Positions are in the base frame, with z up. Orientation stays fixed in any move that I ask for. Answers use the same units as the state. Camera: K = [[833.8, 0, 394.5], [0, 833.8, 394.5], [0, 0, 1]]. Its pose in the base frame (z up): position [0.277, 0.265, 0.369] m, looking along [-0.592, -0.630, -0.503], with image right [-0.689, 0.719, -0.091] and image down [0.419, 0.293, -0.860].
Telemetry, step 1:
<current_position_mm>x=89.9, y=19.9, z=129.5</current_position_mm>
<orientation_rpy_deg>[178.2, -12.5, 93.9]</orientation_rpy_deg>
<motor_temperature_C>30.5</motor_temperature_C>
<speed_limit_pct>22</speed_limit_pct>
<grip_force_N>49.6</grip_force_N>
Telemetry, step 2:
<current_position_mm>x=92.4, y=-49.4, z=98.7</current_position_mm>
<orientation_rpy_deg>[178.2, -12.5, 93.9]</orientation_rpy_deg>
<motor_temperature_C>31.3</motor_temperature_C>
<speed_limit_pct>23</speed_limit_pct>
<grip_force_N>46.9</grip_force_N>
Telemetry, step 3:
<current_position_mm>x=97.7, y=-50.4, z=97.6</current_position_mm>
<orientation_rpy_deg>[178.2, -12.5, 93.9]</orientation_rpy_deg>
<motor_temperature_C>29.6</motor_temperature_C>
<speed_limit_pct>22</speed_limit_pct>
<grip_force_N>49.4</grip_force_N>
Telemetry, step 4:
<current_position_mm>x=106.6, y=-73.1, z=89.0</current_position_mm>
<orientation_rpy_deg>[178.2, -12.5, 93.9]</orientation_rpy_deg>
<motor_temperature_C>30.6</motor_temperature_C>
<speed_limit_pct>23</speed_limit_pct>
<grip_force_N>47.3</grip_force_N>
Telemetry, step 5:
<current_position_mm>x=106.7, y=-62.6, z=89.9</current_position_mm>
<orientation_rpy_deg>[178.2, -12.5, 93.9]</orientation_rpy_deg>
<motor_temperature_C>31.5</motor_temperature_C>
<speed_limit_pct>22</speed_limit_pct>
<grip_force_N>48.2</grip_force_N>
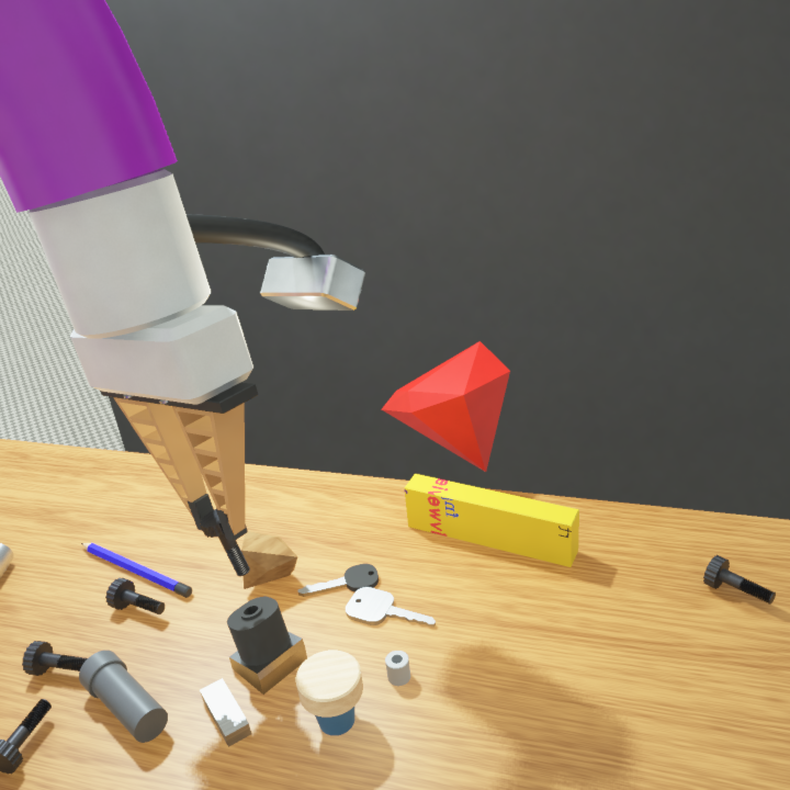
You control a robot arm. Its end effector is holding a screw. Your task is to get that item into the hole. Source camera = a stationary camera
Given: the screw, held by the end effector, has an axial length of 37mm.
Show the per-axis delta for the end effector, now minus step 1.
x=16.8, y=-82.5, z=-39.6
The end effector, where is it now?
x=106.7, y=-62.6, z=89.9
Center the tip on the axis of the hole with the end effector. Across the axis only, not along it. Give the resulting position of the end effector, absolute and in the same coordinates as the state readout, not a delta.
x=109.9, y=-64.0, z=89.6
